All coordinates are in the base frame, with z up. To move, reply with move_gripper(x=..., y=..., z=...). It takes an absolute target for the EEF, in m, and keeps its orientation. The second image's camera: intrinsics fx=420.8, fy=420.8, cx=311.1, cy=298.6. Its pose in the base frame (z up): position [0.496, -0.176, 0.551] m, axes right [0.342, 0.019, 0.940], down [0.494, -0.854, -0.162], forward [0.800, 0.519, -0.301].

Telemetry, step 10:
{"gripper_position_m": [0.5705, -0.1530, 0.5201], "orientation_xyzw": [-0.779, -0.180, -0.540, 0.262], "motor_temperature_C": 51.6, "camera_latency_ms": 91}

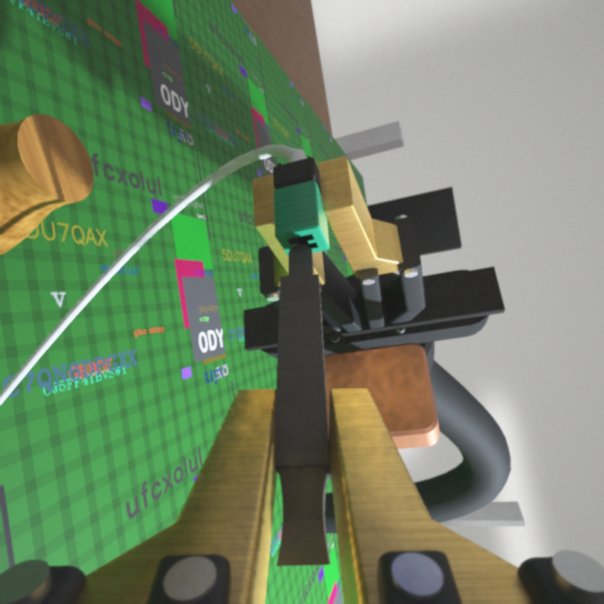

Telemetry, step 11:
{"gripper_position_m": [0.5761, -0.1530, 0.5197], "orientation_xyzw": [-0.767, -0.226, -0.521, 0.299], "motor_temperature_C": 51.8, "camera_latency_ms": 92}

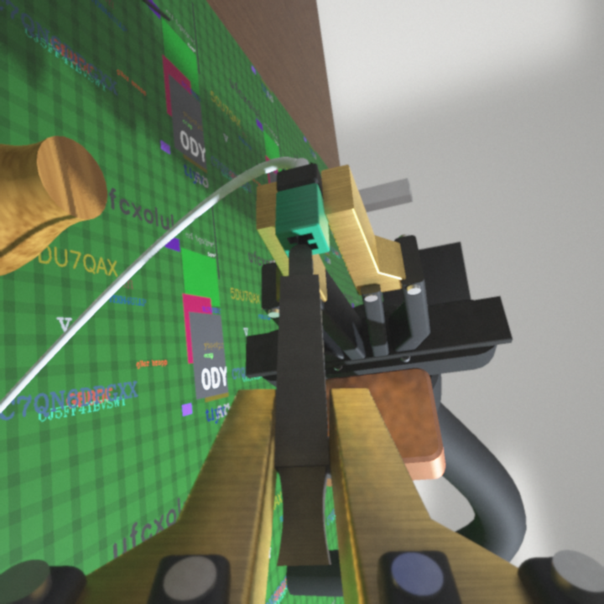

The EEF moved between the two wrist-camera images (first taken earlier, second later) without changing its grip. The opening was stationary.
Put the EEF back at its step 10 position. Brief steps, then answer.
Now at [0.5761, -0.1530, 0.5197]
Move by [-0.0056, 0.0000, 0.0004]
x: 0.5761 - 0.0056 = 0.5705
y: -0.1530 + 0.0000 = -0.1530
z: 0.5197 + 0.0004 = 0.5201
Answer: move_gripper(x=0.5705, y=-0.1530, z=0.5201)

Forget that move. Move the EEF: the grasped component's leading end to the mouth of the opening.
move_gripper(x=0.5748, y=-0.1528, z=0.5207)

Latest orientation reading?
[-0.767, -0.226, -0.521, 0.299]
